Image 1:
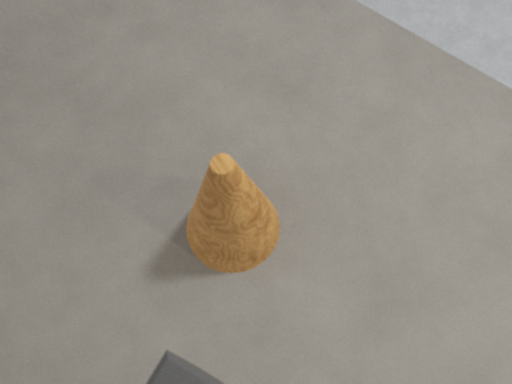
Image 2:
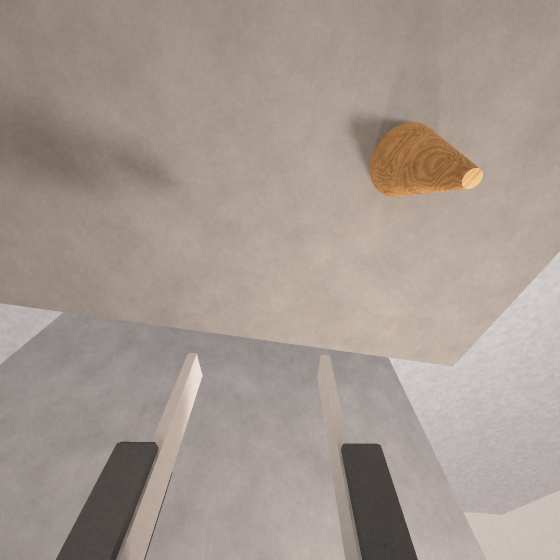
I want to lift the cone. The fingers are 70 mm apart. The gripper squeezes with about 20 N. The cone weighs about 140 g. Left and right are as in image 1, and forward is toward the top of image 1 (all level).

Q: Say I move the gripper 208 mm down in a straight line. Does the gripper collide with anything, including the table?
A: No.
